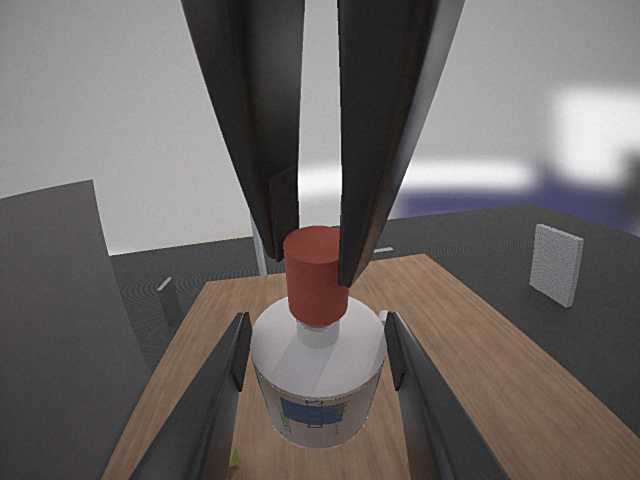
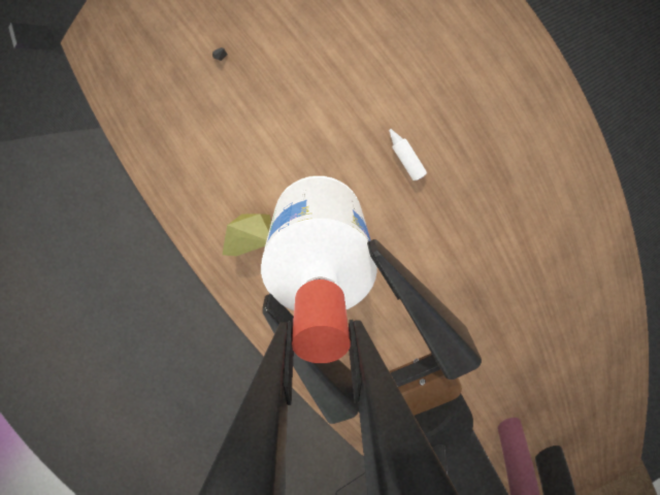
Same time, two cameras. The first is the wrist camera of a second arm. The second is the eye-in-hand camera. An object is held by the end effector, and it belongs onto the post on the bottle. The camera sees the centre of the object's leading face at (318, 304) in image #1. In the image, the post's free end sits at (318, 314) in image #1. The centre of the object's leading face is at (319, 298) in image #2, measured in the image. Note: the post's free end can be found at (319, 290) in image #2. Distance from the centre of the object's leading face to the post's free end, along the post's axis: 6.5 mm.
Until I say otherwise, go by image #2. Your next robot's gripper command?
It's lined up and straight, so guide it straight on.
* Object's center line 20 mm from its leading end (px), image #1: (318, 268)
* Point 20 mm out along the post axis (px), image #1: (318, 280)
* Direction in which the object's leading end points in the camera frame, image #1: [0.00, 0.84, 0.54]
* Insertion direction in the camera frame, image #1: [0.00, 0.84, 0.54]
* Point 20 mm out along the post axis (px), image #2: (320, 317)
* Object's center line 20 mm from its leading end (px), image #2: (320, 326)
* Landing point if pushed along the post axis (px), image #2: (319, 290)
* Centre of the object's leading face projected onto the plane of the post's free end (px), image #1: (318, 314)
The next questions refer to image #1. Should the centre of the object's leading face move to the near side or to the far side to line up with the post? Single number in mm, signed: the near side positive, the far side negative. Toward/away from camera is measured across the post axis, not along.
0.0
